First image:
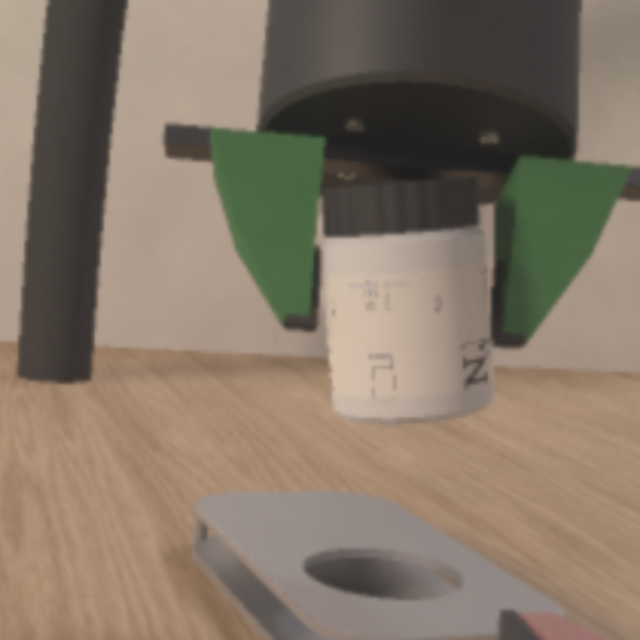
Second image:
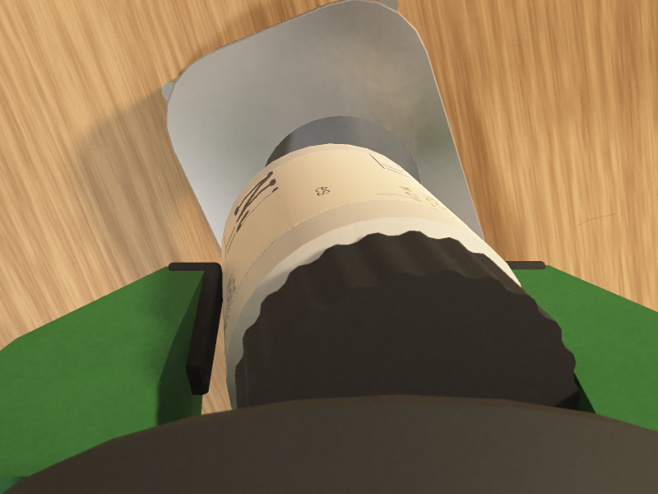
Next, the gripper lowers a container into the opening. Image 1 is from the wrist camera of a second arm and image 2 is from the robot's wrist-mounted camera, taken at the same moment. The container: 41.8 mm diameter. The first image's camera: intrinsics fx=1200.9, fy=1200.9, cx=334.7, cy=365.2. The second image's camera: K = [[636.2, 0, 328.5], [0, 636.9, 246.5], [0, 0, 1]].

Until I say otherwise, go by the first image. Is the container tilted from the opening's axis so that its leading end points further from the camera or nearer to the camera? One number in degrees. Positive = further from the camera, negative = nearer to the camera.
+2

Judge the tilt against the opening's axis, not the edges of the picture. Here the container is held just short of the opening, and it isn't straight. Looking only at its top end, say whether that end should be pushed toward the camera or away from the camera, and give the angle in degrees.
Away from the camera, 2°

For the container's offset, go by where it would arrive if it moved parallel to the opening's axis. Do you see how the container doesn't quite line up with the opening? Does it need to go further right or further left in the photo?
It needs to go further left.

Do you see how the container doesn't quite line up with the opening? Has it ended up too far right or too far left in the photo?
It's ended up too far right.

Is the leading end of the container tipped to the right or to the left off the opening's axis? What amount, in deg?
10 degrees right

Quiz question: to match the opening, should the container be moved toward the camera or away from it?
Away from it

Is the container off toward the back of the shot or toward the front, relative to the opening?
Toward the front

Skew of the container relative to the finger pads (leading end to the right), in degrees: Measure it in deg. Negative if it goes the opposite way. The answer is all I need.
+10
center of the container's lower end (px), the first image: [414, 408]
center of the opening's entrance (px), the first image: [383, 572]
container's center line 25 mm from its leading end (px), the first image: [407, 313]
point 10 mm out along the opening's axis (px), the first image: [386, 536]
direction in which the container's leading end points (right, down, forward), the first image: [0.08, 0.99, 0.15]
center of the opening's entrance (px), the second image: [341, 198]
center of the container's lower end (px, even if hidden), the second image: [328, 246]
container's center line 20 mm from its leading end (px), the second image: [348, 289]
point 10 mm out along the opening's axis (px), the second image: [341, 210]
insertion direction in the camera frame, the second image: [0.00, -0.37, 0.93]
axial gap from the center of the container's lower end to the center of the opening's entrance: 45.8 mm
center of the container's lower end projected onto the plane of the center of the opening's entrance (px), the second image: [328, 181]
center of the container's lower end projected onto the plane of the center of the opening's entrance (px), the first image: [397, 578]

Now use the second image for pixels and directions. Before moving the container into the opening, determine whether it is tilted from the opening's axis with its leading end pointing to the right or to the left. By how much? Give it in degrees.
10 degrees left

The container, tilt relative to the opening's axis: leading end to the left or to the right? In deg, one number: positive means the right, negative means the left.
-10
